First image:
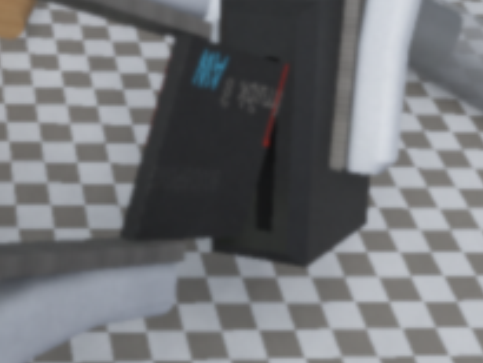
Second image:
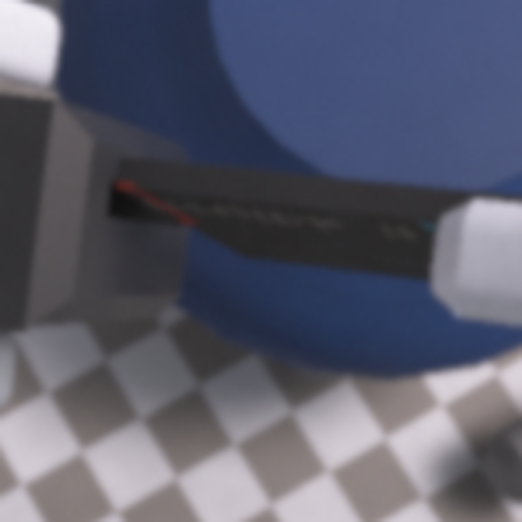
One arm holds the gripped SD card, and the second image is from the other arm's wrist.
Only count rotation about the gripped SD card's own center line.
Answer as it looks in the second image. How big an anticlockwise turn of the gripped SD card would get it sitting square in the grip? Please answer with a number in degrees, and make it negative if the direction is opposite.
9.4

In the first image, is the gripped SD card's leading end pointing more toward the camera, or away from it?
away

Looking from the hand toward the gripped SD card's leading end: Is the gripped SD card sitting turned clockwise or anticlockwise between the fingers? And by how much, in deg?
9.4 deg clockwise

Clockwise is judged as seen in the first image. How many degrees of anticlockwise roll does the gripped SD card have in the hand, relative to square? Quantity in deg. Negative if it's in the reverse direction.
-9.4
